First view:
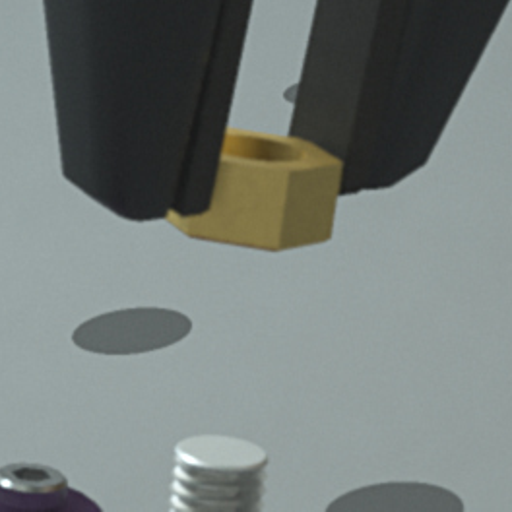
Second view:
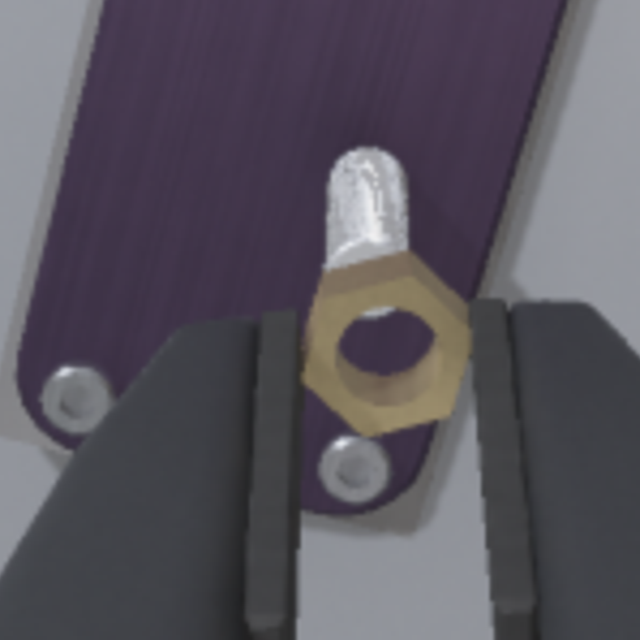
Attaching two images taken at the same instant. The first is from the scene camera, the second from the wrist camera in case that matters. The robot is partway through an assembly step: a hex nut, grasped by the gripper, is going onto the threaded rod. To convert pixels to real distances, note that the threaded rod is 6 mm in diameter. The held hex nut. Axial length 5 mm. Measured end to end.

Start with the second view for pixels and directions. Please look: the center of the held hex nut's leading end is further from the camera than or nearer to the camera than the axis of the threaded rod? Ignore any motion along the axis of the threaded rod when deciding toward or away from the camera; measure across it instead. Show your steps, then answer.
The second view: leading end at [384, 327], threaded rod at [366, 279]
The first view: leading end at [241, 228], threaded rod at [221, 450]
Let g be the gap along the axis, d the offset away from the second view's camera, and s the offset to the right in the second view
s ≈ 1.2 mm
In the second view it looks 3.0 mm out along the axis: 0.35 g + 0.94 d - 0.01 s = 3.0
In the first view it looks 13.6 mm out along the axis: 0.94 g - 0.26 d + 0.22 s = 13.6
Solving: g = 13.7 mm, d = -1.9 mm
Answer: nearer
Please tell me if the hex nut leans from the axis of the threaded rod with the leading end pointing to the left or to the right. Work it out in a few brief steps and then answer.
Leading end at [384, 327]
10 mm back along its center line: [392, 388]
If it were straight, that would be at [385, 388]
The difference has a component of 7.3 px to the right
At about 16.67 px/mm, that's 7.3 / 16.67 = 0.4 mm
Its tail end leans asin(0.4 / 10) = 2° that way, so its leading end points to the left
Answer: left
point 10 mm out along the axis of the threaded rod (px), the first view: [239, 296]
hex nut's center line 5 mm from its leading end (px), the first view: [252, 149]
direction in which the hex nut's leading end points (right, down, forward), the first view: [-0.13, 0.97, 0.19]
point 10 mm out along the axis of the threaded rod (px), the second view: [366, 333]
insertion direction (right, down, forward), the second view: [-0.04, -0.36, 0.93]
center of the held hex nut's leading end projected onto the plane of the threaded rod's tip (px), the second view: [383, 254]
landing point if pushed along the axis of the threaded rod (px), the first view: [218, 438]
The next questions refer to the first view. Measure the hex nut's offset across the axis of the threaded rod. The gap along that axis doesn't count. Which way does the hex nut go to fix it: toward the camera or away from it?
Toward the camera, 2.2 mm.
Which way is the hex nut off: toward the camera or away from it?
Away from the camera, 2.2 mm.
